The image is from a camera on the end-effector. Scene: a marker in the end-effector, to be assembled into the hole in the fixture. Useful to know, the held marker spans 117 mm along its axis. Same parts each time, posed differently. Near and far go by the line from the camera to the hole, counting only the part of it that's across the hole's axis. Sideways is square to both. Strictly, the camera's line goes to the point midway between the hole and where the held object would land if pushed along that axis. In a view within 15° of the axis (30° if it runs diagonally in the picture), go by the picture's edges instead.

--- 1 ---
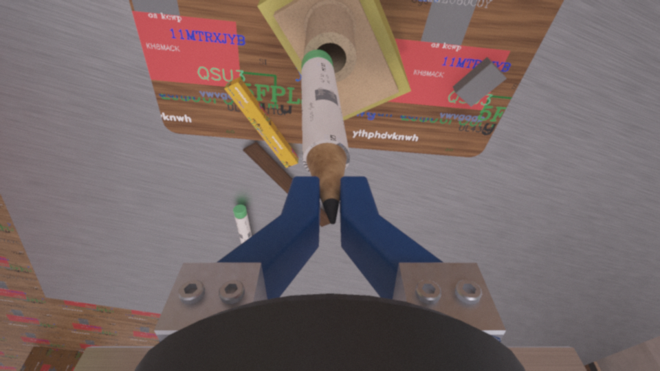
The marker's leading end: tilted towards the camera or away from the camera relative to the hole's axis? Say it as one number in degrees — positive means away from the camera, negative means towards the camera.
4
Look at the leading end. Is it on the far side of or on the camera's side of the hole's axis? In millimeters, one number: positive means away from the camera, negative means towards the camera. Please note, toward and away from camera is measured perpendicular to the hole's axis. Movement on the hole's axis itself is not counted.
3.1
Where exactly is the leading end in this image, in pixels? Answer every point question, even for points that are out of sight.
[316, 64]
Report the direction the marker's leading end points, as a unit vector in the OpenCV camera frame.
[-0.07, -0.65, 0.75]
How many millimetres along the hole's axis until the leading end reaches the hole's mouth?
0.9 mm

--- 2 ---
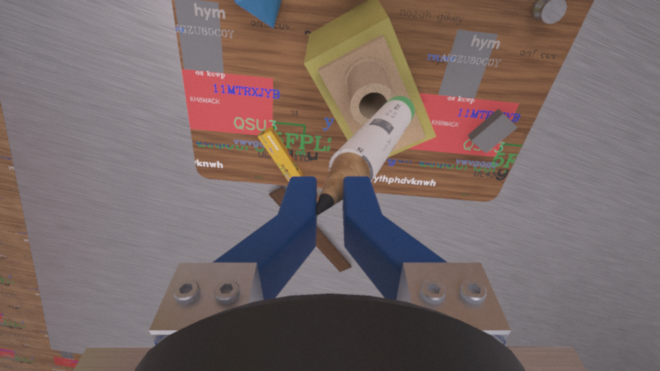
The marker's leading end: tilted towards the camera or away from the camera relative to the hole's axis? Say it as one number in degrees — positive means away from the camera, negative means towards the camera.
16
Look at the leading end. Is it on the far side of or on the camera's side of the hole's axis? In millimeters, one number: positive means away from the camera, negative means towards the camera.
-0.8
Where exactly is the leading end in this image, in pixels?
[399, 110]
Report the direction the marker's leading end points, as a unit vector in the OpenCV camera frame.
[0.37, -0.43, 0.82]
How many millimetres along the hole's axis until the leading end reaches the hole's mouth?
18.9 mm

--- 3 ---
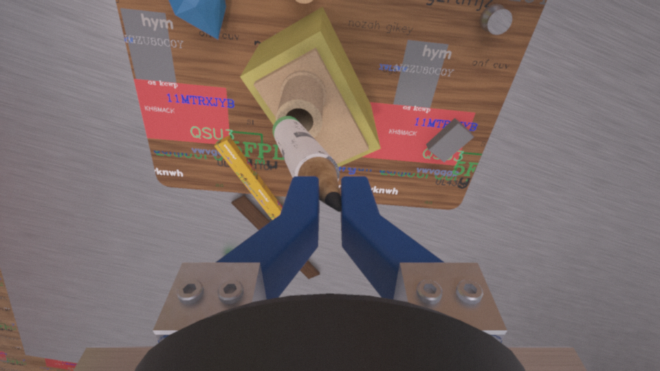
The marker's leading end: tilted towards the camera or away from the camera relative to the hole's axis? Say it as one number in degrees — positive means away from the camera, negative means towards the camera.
19
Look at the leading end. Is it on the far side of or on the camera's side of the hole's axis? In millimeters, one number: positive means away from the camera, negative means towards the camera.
1.9
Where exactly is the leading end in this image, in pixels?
[286, 130]
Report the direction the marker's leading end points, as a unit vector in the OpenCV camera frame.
[-0.24, -0.34, 0.91]
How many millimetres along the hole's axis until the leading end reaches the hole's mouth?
10.3 mm

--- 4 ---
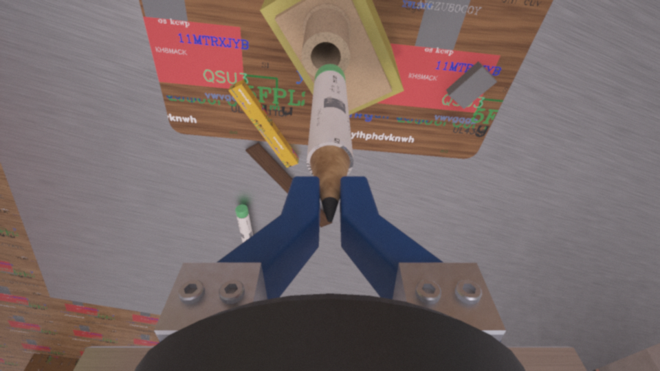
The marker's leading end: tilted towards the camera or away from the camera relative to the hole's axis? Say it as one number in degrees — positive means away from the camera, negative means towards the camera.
7
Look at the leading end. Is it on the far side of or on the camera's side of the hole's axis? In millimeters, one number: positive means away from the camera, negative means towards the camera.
4.5
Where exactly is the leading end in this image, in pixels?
[330, 78]
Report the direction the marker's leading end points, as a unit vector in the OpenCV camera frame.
[0.00, -0.60, 0.80]
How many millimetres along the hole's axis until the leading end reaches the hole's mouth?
18.2 mm

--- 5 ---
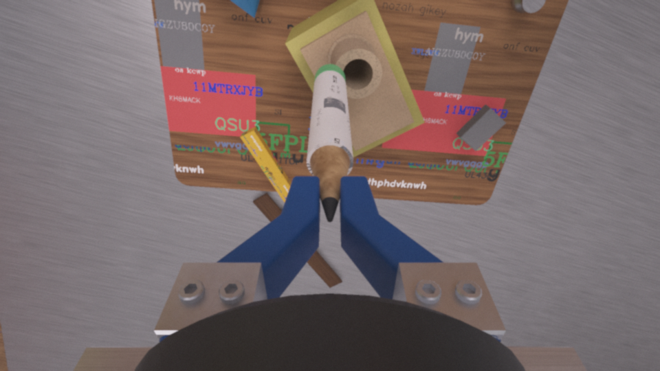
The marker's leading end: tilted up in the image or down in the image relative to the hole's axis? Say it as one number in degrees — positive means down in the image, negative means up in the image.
-6
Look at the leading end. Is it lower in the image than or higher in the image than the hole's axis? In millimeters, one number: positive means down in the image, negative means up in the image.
-0.2
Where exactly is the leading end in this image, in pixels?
[330, 78]
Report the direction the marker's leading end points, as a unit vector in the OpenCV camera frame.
[0.00, -0.60, 0.80]
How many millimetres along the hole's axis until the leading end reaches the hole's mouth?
Can't tell exactly from nearly end-on: roughly 0 to 19 mm. A look from the side would settle it.

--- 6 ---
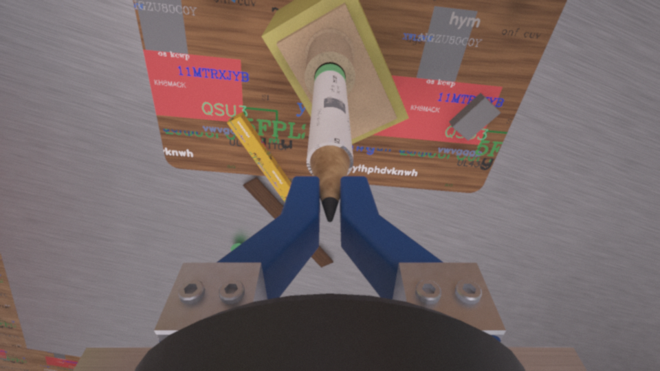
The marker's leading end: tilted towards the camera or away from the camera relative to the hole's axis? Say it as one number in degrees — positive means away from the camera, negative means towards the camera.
0
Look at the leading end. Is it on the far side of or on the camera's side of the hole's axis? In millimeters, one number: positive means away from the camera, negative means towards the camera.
0.1
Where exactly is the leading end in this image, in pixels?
[330, 78]
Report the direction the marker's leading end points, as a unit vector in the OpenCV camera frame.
[0.00, -0.60, 0.80]
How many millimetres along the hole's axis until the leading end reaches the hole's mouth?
1.1 mm

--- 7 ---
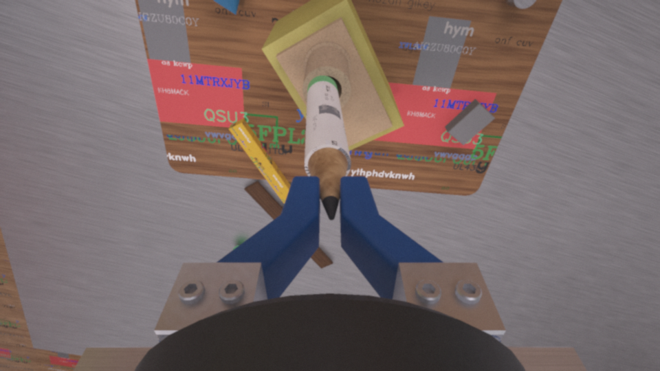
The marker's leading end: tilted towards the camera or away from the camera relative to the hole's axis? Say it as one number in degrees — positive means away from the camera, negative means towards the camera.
4
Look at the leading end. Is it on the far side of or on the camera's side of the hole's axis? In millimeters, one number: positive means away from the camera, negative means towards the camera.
-3.0
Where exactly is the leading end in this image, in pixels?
[322, 89]
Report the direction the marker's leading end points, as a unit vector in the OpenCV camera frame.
[-0.04, -0.55, 0.84]
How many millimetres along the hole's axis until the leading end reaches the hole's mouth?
6.7 mm

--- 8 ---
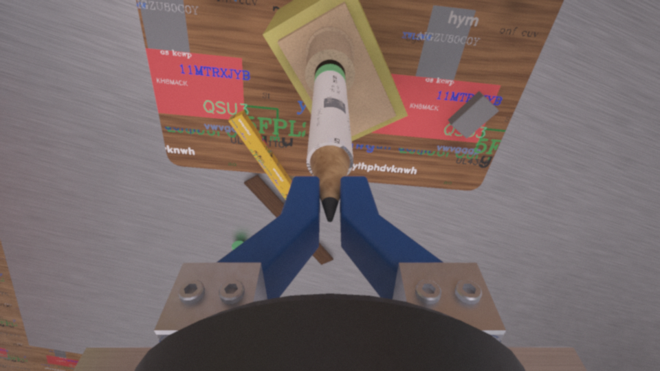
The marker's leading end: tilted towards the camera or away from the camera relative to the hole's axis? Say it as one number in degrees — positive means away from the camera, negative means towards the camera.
0
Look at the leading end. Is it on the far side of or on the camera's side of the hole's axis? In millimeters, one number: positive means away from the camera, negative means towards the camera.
0.0
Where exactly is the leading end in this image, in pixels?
[330, 78]
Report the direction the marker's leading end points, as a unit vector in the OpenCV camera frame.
[0.00, -0.60, 0.80]
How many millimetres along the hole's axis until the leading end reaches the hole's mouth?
6.0 mm
